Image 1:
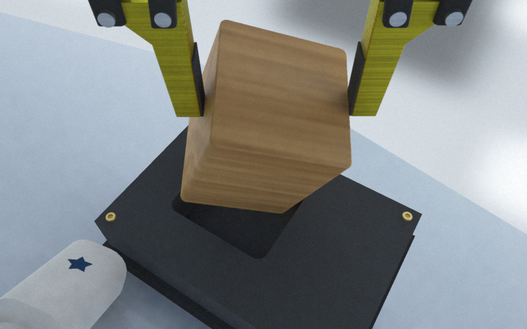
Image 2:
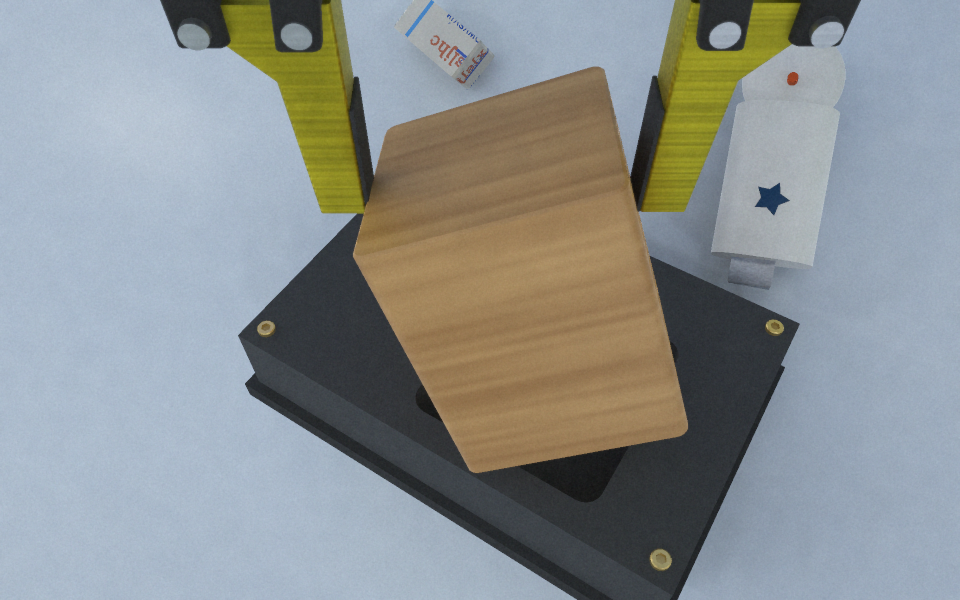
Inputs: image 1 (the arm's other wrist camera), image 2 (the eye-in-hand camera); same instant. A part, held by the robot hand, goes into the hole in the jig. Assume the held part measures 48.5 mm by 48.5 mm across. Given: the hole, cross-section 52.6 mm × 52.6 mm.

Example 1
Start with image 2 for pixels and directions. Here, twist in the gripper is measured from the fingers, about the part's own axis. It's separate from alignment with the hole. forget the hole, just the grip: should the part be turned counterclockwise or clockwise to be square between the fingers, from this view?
counterclockwise
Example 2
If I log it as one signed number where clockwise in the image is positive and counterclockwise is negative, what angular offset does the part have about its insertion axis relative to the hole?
-32.7°
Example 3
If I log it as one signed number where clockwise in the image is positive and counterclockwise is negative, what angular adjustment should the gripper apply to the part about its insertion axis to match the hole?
32.7°
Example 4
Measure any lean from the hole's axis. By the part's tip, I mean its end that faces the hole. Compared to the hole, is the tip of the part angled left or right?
Right.
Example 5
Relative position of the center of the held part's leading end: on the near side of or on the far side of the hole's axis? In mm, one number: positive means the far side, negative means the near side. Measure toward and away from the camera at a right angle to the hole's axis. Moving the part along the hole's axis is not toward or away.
-8.2
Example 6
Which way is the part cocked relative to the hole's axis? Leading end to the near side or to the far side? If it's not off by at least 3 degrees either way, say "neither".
Near side
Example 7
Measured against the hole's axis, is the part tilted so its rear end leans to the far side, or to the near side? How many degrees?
10.5 degrees to the far side
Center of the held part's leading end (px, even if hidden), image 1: (237, 158)
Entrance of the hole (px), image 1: (244, 191)
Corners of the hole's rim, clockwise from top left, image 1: (231, 134), (318, 177), (261, 262), (167, 206)
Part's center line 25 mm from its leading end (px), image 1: (253, 136)
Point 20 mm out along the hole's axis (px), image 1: (243, 167)
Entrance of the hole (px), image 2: (549, 374)
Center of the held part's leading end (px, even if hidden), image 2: (569, 375)
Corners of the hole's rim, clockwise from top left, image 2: (514, 265), (684, 347), (593, 510), (407, 402)
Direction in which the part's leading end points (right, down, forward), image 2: [0.32, 0.73, 0.60]
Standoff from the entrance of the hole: 15.1 mm
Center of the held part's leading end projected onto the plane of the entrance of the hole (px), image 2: (563, 405)
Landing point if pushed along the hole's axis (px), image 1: (238, 176)
